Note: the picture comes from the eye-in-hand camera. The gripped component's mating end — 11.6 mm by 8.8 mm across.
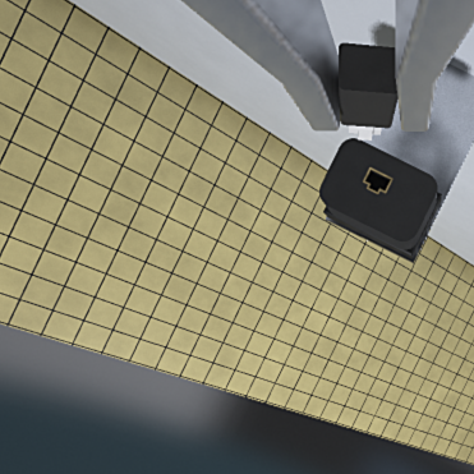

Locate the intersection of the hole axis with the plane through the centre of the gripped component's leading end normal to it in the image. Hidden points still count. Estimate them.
[358, 116]
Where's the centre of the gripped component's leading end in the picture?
[364, 125]
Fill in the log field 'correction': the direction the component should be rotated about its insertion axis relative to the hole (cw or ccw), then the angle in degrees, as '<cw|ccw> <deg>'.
cw 26
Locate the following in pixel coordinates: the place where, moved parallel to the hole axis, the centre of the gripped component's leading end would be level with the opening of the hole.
[382, 186]
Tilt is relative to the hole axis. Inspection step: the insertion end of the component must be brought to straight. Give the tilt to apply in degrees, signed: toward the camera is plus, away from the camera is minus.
5°
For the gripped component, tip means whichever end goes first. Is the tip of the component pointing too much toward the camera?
No
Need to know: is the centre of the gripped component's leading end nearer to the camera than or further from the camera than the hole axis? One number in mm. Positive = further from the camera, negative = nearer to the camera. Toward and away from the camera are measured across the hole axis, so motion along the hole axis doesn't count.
-3.8
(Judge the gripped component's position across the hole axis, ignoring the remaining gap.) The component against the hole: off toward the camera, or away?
toward the camera
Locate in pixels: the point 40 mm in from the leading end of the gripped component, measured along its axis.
[369, 70]
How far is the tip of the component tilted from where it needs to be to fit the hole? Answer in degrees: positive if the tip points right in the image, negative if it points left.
-8°
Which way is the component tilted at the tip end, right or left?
Left
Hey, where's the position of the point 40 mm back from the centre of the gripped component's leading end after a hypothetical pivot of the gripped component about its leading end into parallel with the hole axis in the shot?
[347, 63]
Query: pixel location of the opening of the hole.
[377, 180]
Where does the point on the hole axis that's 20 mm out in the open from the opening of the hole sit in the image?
[373, 167]
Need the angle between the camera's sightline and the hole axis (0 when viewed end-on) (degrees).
18°
